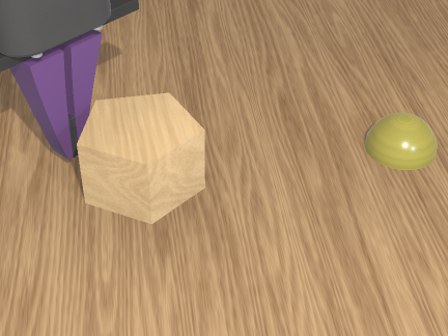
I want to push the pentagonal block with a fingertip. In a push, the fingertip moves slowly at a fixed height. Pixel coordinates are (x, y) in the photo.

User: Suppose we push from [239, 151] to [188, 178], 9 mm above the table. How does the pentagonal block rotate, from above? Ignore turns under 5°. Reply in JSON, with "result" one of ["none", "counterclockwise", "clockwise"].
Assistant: {"result": "clockwise"}
